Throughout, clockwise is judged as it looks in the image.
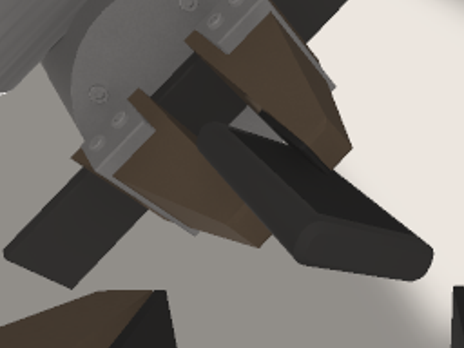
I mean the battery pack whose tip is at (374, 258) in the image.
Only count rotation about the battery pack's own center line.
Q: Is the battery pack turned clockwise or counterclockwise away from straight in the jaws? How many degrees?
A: counterclockwise, 24°

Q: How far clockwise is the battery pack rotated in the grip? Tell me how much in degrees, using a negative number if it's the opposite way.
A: -24
